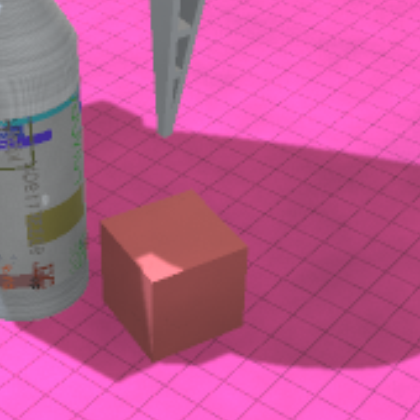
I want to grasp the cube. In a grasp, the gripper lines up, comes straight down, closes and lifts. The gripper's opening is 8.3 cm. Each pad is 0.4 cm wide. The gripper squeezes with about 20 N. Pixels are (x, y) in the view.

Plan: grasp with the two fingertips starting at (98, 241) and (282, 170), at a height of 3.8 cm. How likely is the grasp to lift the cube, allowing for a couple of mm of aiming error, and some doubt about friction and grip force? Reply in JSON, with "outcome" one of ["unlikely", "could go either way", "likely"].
{"outcome": "could go either way"}
